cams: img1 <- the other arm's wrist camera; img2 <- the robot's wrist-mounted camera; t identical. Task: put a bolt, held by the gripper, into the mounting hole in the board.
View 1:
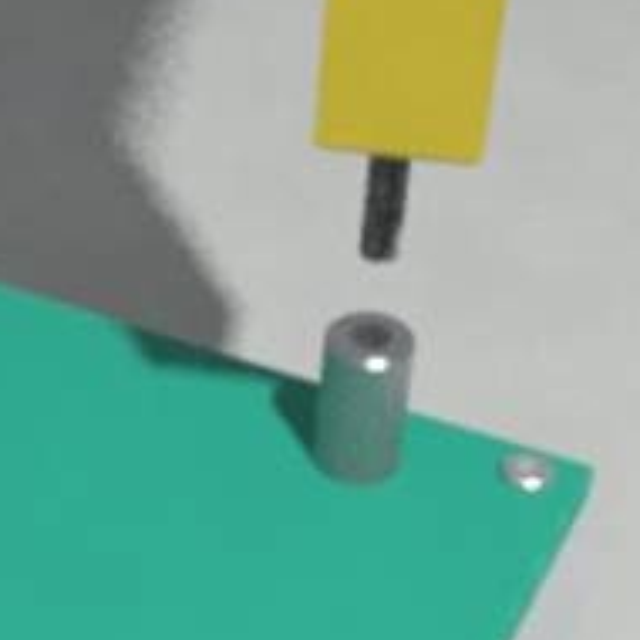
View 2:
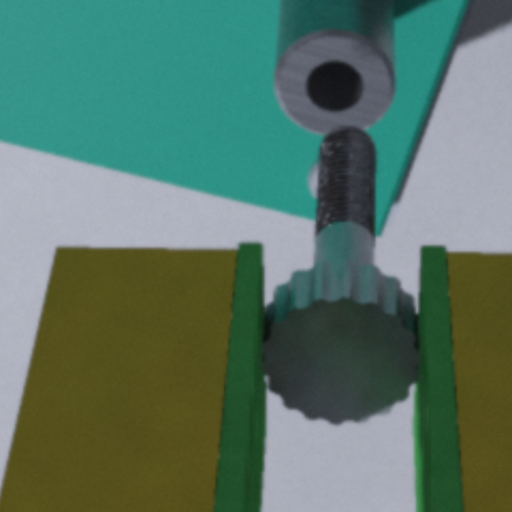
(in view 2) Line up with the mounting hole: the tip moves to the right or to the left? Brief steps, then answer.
Tip at [347, 148], mounting hole at [334, 86]
Gap along the axis ≈ 8.9 mm
Pushed straight in, it lands at [348, 85]
Its miss has a component of 13.9 px to the right
Scale that way ≈ 13.65 px/mm
Offset = 13.9 / 13.65 = 1.0 mm
Answer: left
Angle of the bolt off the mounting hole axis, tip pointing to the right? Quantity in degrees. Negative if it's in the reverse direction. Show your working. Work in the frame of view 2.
Tip at [347, 148]
20 mm back along its center line: [342, 319]
If it were straight, that would be at [345, 320]
The difference has a component of 3.5 px to the left
At about 16.42 px/mm, that's 3.5 / 16.42 = 0.2 mm
Its rear end leans asin(0.2 / 20) = 1° that way, so its tip points to the right
Answer: 1
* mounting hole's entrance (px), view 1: [370, 335]
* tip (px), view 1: [379, 253]
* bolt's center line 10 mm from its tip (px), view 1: [389, 162]
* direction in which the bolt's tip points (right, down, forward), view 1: [0.00, 0.72, 0.69]
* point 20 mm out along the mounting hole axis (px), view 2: [331, 239]
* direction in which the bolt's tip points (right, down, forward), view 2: [0.00, -0.60, 0.80]
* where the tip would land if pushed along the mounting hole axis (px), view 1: [370, 329]
